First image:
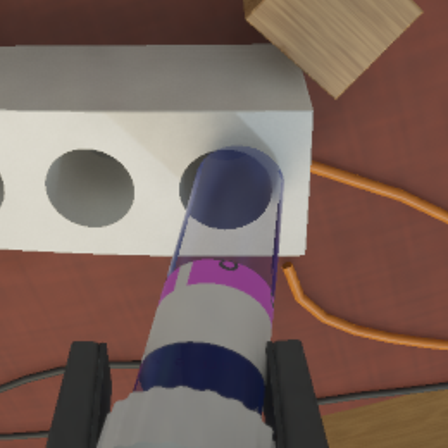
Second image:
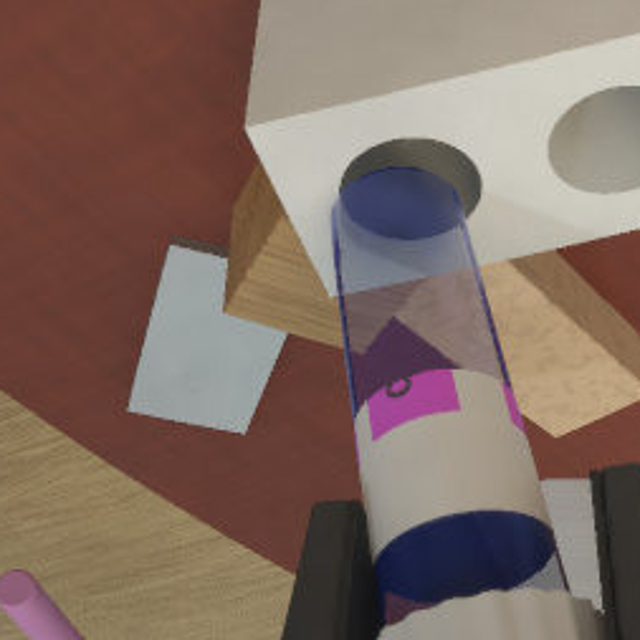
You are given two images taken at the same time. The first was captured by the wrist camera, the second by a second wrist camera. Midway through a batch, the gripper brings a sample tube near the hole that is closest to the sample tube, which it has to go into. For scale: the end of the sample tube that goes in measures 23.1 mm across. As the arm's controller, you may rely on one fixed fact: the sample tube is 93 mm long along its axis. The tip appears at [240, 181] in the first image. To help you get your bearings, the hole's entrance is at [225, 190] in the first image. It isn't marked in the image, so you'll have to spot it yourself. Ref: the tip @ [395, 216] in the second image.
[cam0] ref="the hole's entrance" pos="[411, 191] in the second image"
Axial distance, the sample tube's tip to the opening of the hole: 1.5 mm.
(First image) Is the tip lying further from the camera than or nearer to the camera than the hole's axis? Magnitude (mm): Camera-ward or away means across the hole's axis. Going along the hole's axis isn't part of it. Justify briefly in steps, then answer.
The first image: tip at [240, 181], hole at [225, 190]
The second image: tip at [395, 216], hole at [411, 191]
Let g be the gap along the axis, d the offset away from the first image's camera, and s the offset to the right in the first image
s ≈ 3.9 mm
In the first image it looks -2.4 mm out along the axis: 0.5 g + 0.87 d - 0.02 s = -2.4
In the second image it looks 4.2 mm out along the axis: 0.7 g - 0.7 d + 0.16 s = 4.2
Solving: g = 1.5 mm, d = -3.6 mm
=> nearer, 3.6 mm

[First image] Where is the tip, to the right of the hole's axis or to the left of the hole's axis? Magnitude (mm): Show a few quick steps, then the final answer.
Tip at [240, 181], hole at [225, 190]
Gap along the axis ≈ 1.5 mm
Pushed straight in, it lands at [240, 179]
Its miss has a component of 14.7 px to the right
Scale that way ≈ 3.8 px/mm
Offset = 14.7 / 3.8 = 3.9 mm
=> right, 3.9 mm

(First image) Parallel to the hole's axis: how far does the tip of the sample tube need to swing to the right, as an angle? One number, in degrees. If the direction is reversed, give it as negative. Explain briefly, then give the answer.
Tip at [240, 181]
50 mm back along its center line: [215, 314]
If it were straight, that would be at [242, 302]
The difference has a component of 27.4 px to the left
At about 5.0 px/mm, that's 27.4 / 5.0 = 5.5 mm
Its tail end leans asin(5.5 / 50) = 6° that way, so its tip points to the right
=> -6

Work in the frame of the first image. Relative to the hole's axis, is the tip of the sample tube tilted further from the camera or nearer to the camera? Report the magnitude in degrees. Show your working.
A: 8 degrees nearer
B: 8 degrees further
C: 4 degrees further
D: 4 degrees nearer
Tip at [240, 181]
50 mm back along its center line: [215, 314]
If it were straight, that would be at [242, 302]
The difference has a component of 12.8 px further from the camera
At about 3.76 px/mm, that's 12.8 / 3.76 = 3.4 mm
Its tail end leans asin(3.4 / 50) = 4° that way, so its tip points nearer to the camera
=> D
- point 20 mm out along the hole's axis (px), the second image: [417, 279]
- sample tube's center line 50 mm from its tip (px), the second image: [441, 444]
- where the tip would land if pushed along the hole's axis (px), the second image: [395, 210]

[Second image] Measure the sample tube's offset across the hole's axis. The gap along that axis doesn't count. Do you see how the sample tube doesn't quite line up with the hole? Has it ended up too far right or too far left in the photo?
It's ended up too far left.
